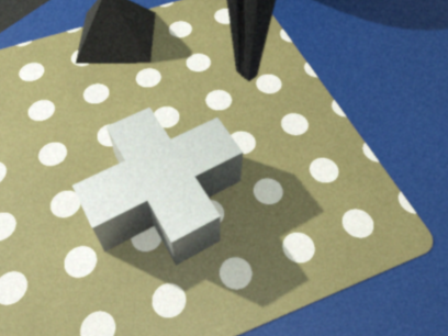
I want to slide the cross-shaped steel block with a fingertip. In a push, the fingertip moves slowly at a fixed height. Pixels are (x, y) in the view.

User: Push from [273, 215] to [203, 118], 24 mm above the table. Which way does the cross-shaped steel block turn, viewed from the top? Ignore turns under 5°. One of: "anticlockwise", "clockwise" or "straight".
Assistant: anticlockwise
